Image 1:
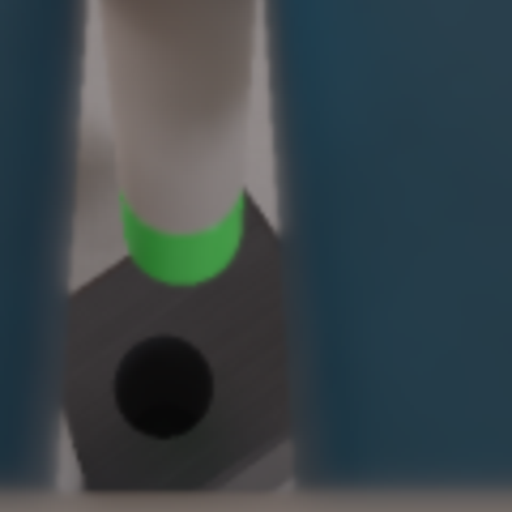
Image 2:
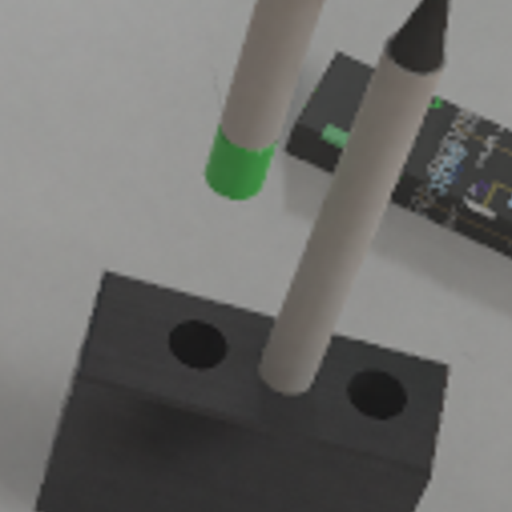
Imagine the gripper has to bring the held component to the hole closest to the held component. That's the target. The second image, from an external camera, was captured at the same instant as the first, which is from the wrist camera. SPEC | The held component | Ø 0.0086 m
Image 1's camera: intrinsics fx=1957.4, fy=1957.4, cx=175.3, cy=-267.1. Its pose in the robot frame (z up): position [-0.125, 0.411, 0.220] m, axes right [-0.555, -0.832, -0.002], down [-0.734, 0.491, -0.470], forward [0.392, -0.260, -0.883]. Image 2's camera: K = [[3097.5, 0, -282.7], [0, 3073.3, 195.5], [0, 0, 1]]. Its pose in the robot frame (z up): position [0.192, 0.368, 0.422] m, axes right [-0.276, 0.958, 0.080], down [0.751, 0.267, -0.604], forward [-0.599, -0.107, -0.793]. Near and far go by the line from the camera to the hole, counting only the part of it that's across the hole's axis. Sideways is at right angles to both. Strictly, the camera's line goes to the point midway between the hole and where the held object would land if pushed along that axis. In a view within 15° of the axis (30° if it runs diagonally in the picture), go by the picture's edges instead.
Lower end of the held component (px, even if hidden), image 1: [182, 229]
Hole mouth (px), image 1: [163, 386]
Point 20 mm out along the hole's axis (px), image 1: [161, 344]
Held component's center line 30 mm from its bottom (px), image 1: [179, 83]
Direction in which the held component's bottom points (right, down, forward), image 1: [0.01, 0.51, 0.86]
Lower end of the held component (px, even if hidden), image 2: [232, 179]
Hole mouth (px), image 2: [197, 344]
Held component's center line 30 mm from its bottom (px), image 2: [273, 52]
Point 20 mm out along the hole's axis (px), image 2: [224, 269]
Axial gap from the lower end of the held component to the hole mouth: 43 mm
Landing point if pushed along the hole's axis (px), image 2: [173, 349]
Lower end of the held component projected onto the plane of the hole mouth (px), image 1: [181, 344]
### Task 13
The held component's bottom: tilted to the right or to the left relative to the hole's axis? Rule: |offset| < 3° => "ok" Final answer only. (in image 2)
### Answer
ok
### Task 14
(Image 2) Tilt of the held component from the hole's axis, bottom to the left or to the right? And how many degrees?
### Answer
Right, 1°
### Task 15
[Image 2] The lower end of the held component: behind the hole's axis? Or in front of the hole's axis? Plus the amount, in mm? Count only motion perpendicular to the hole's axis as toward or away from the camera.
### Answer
In front, 2 mm
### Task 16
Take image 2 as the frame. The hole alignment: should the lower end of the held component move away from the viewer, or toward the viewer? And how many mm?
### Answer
Away, 2 mm
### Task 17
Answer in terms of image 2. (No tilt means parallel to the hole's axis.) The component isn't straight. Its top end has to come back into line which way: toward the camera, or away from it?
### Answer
away
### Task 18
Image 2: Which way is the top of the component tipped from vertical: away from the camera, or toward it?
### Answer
toward
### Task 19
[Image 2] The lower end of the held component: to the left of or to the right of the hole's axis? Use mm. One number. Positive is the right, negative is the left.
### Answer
-3
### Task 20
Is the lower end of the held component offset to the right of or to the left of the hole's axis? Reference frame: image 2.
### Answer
Left
